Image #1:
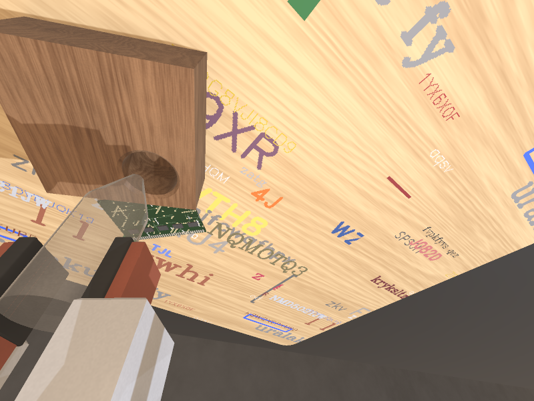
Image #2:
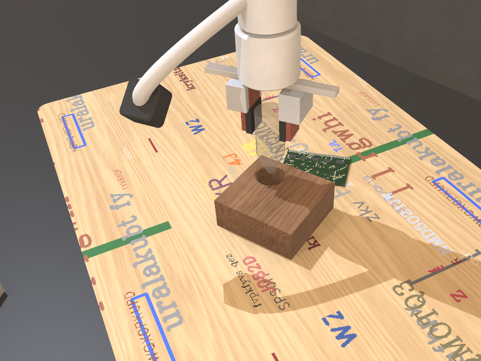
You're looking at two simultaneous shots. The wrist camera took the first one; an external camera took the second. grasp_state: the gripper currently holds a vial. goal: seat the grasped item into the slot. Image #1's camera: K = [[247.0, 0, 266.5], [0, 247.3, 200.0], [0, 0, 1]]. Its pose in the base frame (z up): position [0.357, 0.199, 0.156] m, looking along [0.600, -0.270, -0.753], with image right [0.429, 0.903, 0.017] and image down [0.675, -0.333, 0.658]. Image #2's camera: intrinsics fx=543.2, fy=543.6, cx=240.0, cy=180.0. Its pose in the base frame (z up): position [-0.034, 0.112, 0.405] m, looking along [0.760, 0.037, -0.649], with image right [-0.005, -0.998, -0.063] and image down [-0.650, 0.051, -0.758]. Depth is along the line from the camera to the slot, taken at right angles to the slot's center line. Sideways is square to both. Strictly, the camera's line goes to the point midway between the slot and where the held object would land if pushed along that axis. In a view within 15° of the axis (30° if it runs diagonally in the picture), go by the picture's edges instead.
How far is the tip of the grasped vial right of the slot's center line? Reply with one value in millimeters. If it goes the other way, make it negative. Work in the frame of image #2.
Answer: 1
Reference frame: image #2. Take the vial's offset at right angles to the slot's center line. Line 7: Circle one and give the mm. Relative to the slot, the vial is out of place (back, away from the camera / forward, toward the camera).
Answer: Forward, toward the camera, 5 mm
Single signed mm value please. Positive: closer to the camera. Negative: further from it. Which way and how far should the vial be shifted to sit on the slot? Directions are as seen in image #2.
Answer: -5
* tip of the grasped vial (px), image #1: x=136, y=179
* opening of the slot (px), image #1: x=148, y=176
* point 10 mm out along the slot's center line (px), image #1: x=142, y=187
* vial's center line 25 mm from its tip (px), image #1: x=117, y=210
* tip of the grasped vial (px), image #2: x=271, y=171
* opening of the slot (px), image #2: x=270, y=174
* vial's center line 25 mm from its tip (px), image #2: x=270, y=152
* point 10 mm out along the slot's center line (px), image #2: x=270, y=167
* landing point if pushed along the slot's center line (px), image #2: x=271, y=177
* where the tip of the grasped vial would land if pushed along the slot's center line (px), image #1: x=142, y=170
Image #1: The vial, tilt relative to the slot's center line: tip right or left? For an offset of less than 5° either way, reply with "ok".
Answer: ok
